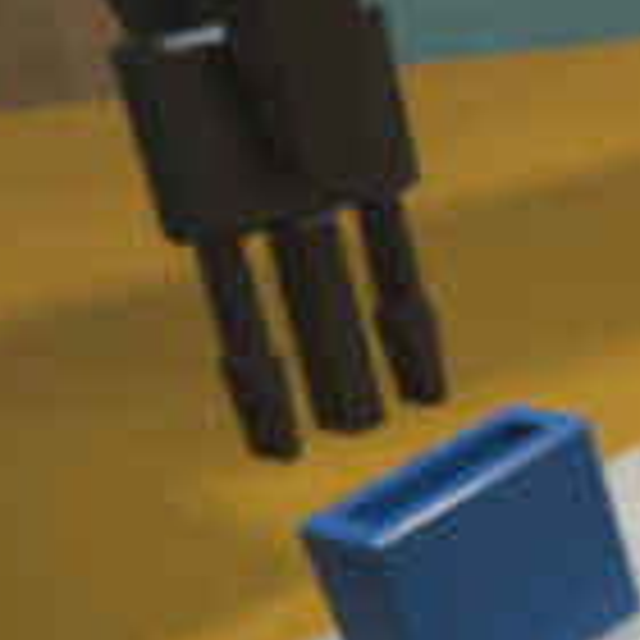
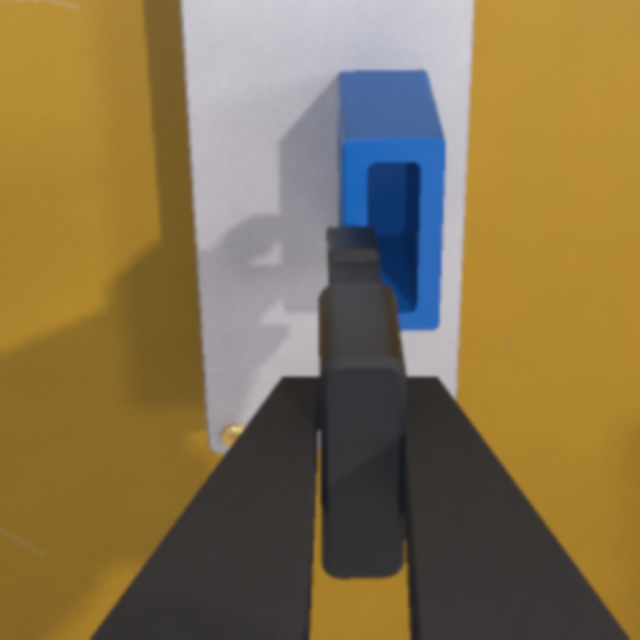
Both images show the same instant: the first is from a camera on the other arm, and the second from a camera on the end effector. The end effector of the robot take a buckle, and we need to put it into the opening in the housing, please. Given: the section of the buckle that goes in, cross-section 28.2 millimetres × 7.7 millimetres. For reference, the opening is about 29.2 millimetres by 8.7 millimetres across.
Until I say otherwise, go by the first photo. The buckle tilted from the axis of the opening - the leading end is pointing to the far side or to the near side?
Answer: Near side

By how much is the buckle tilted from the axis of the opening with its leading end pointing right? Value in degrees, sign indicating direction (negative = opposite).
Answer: -6

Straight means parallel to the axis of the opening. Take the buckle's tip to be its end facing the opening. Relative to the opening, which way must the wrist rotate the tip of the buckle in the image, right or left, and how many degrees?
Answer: Right, 6 degrees

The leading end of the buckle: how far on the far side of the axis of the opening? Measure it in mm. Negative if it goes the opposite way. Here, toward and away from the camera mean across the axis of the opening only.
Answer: 3.1

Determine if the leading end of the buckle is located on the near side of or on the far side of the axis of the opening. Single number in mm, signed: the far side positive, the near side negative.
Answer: 3.1
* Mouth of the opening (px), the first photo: [444, 470]
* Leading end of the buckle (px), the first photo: [352, 428]
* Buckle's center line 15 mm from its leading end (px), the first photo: [321, 308]
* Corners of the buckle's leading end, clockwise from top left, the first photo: [250, 456], [415, 395], [450, 401], [284, 464]
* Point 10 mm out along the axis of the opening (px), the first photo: [419, 396]
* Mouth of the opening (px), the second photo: [393, 240]
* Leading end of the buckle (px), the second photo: [350, 298]
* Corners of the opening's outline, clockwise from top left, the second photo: [367, 162], [421, 161], [417, 313], [366, 314]
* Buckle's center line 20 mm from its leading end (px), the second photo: [355, 361]
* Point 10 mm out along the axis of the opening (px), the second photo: [397, 273]
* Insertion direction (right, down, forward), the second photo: [-0.05, -0.41, 0.91]
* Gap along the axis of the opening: 7.5 mm
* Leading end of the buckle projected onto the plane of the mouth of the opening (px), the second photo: [348, 273]
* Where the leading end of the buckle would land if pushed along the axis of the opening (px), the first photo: [372, 483]
